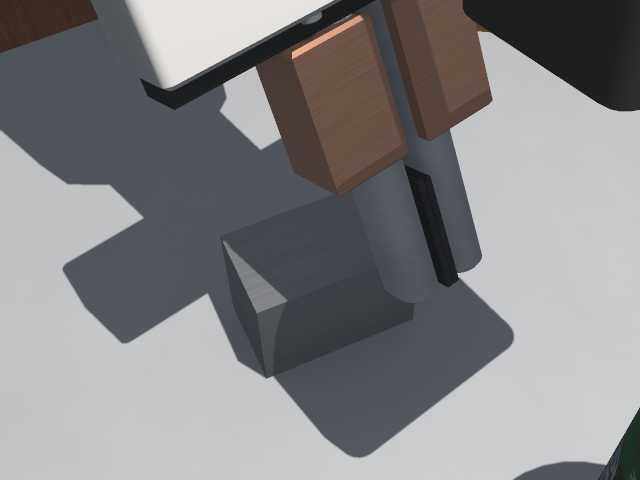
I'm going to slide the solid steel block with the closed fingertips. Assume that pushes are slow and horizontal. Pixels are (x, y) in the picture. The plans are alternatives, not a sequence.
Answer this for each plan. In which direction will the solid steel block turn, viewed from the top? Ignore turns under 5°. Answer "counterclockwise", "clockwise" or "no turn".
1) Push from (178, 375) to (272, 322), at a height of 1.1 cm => no turn
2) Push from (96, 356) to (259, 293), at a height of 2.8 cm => no turn
